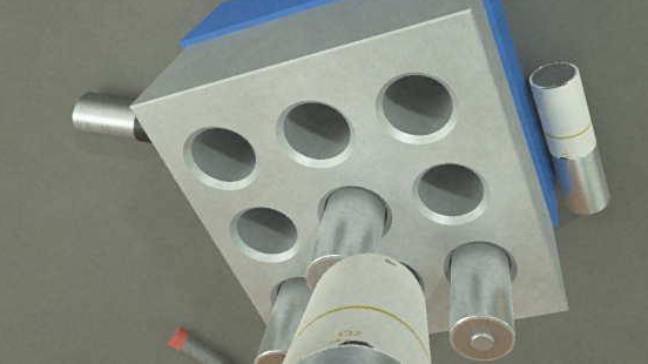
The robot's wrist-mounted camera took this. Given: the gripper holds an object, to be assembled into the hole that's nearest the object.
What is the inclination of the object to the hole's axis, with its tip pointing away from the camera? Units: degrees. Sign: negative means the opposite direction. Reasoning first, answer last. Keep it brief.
If it were straight, the object would be seen about 51° from end-on
It's seen about 21° from end-on
Its tail end leans 51 - 21 = 30° toward the camera, so its tip points away from the camera
Answer: 30

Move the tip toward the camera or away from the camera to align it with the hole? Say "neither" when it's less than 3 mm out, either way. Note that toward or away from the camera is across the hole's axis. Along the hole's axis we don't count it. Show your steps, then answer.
Tip at (368, 311), hole at (416, 109)
Gap along the axis ≈ 83.6 mm
Pushed straight in, it lands at (407, 83)
Its miss has a component of 24.4 px toward the camera
Scale that way ≈ 2.75 px/mm
Offset = 24.4 / 2.75 = 8.9 mm
Answer: away

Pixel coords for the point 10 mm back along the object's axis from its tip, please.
(364, 335)

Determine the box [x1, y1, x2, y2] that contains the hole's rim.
[381, 78, 452, 139]

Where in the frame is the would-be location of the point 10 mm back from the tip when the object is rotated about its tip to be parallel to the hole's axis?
(359, 362)

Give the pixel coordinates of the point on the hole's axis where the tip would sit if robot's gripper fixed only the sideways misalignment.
(385, 347)
